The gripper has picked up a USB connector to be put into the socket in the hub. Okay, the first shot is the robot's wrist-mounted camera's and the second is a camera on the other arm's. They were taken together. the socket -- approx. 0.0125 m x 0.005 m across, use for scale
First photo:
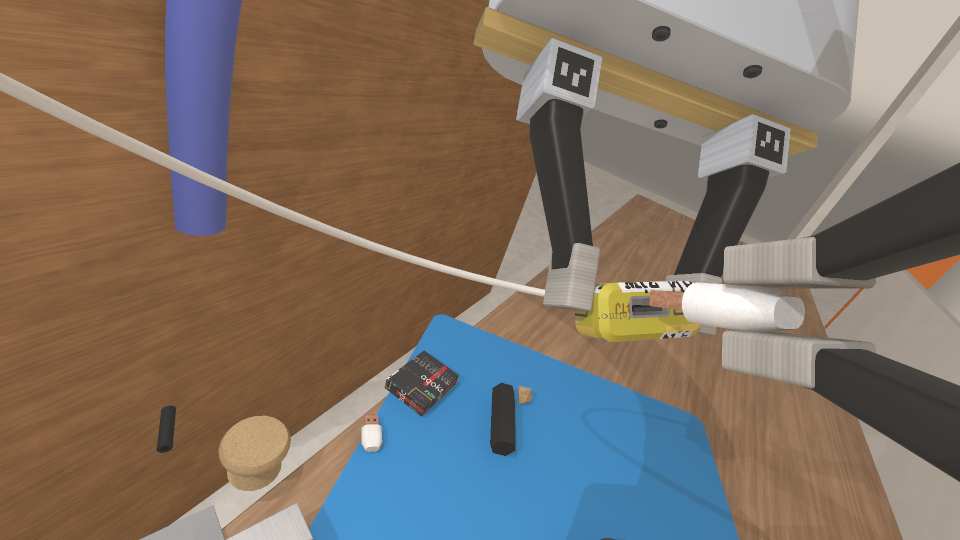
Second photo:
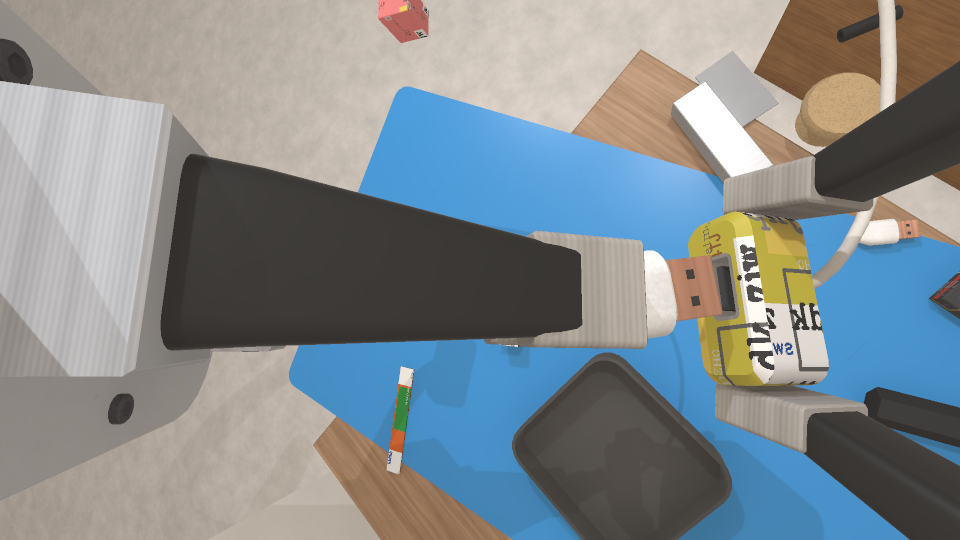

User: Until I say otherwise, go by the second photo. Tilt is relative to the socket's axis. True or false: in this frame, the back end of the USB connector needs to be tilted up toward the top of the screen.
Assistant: True
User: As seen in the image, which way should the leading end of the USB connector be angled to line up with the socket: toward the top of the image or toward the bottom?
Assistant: bottom
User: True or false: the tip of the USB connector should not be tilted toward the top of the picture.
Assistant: True
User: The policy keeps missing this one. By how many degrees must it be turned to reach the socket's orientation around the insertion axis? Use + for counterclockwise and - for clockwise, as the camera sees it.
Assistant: 5°
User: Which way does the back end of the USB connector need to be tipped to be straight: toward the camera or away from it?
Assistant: The back end needs to be tipped toward the camera.
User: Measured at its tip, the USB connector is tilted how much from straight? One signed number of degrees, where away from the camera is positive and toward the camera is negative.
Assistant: -2°
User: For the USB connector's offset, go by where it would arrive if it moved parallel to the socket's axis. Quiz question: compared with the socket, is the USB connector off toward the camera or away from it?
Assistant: Toward it
